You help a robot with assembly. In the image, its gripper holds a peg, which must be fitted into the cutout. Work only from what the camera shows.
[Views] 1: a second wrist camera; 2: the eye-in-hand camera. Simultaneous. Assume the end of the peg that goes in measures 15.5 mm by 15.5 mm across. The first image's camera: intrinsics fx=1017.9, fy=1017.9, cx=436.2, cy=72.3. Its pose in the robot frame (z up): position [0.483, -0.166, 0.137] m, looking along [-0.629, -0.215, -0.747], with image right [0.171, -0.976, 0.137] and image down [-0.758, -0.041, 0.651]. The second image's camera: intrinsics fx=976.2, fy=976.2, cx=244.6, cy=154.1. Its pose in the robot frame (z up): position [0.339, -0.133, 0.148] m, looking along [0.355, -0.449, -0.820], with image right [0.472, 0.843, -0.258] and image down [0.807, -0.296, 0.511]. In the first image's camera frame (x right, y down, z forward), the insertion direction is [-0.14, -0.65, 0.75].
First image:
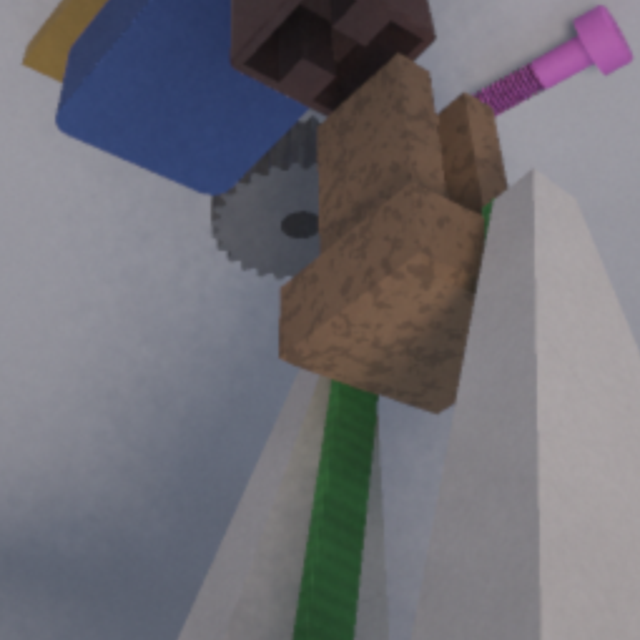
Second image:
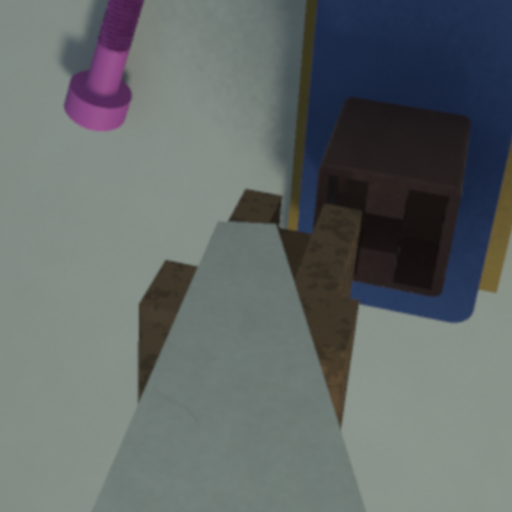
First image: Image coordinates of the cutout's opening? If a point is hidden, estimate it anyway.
(334, 52)
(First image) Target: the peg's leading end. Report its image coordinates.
(405, 117)
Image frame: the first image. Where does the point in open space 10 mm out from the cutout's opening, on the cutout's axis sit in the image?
(339, 106)
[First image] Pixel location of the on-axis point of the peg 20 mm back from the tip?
(419, 249)
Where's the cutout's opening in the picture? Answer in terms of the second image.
(381, 233)
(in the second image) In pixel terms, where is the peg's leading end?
(297, 248)
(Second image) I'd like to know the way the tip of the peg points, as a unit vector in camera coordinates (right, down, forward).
[0.26, -0.45, 0.85]
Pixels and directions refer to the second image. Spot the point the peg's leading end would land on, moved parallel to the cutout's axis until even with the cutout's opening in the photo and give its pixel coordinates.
(307, 222)
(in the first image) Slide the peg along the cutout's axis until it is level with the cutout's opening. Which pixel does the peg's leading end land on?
(399, 84)
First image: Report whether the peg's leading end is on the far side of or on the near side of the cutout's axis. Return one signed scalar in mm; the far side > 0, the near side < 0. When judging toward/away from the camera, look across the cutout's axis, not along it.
6.8
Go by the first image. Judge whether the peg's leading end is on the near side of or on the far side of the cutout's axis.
far side
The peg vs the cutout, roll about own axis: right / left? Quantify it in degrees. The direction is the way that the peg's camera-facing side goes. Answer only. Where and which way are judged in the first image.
0°
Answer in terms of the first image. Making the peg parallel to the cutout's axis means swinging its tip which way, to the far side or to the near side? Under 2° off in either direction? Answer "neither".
far side
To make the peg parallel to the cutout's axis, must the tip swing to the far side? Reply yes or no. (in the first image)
yes
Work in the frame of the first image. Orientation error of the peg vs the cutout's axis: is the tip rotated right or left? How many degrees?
2° right
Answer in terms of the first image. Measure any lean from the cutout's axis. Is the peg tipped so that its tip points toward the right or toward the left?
Its tip points toward the right.
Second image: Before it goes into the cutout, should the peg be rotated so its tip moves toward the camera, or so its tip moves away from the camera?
It should be rotated so its tip moves toward the camera.
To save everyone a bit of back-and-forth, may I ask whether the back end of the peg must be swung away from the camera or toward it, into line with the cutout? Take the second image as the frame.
Away
